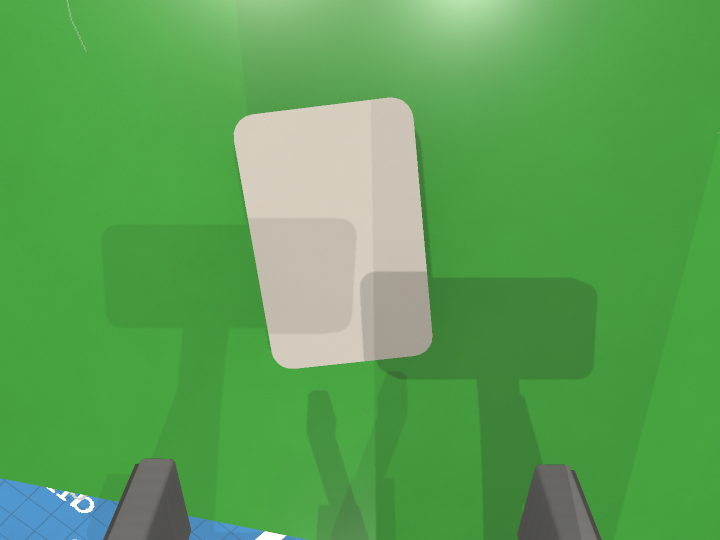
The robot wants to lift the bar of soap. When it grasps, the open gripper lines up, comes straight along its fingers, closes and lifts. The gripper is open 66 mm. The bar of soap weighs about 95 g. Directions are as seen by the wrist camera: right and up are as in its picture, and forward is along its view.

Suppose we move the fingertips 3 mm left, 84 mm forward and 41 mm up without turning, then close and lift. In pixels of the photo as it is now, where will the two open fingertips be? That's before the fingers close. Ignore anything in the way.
[253, 277] and [445, 280]

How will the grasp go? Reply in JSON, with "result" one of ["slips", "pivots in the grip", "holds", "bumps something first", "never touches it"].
{"result": "holds"}

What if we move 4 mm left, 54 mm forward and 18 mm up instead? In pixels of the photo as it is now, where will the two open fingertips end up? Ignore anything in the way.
[229, 359] and [456, 363]

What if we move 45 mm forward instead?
[236, 428] and [476, 432]

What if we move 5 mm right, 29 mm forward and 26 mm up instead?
[241, 340] and [508, 344]

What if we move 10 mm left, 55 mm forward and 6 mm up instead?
[207, 399] and [433, 403]

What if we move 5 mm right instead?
[211, 495] and [552, 500]

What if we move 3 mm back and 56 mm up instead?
[179, 205] and [529, 210]

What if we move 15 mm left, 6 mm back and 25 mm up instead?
[91, 373] and [454, 378]
